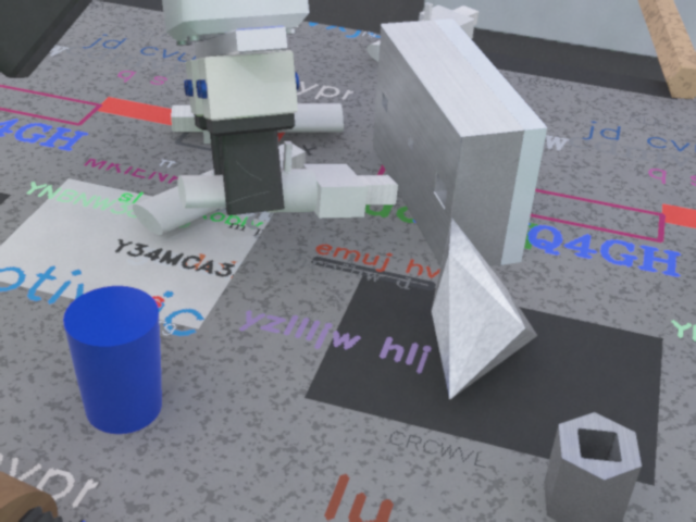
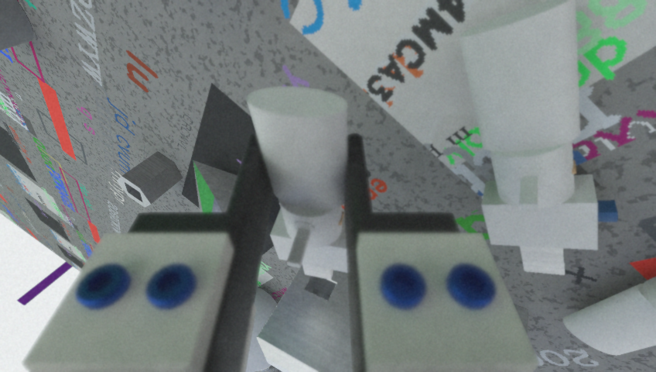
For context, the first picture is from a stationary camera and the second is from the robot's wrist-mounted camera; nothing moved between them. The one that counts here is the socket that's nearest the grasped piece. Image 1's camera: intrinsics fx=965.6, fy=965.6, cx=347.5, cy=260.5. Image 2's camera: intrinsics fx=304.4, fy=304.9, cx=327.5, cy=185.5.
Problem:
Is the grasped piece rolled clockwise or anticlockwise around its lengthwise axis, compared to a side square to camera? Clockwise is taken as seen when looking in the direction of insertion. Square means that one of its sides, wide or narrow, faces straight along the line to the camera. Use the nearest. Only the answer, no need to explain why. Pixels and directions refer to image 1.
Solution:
clockwise
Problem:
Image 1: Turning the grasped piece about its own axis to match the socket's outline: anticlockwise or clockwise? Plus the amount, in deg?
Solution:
13 degrees clockwise
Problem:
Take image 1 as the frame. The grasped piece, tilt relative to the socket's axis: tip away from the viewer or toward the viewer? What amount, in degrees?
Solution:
3 degrees away
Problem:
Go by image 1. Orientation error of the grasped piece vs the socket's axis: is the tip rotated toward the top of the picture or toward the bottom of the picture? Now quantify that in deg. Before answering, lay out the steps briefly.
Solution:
Tip at (392, 189)
50 mm back along its center line: (238, 191)
If it were straight, that would be at (238, 207)
The difference has a component of 16.2 px toward the top of the picture
At about 3.26 px/mm, that's 16.2 / 3.26 = 5.0 mm
Its tail end leans asin(5.0 / 50) = 6° that way, so its tip points toward the bottom of the picture
So: 6 degrees down
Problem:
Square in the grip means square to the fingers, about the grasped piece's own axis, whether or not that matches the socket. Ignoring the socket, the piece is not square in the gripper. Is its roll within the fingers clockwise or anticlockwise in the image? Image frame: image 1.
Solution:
Clockwise
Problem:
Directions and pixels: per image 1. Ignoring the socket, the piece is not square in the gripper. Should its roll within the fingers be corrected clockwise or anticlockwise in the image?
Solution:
Anticlockwise
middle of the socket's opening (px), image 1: (440, 190)
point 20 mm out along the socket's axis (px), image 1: (381, 197)
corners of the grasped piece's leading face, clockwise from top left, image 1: (388, 176), (397, 184), (395, 203), (386, 194)
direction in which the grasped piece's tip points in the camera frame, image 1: [0.95, -0.03, 0.30]
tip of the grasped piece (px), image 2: (320, 268)
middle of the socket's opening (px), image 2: (320, 285)
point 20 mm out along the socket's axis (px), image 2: (319, 257)
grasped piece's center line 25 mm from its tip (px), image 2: (314, 230)
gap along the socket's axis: 16.2 mm
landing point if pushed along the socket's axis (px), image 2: (321, 290)
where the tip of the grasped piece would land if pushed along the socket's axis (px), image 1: (439, 184)
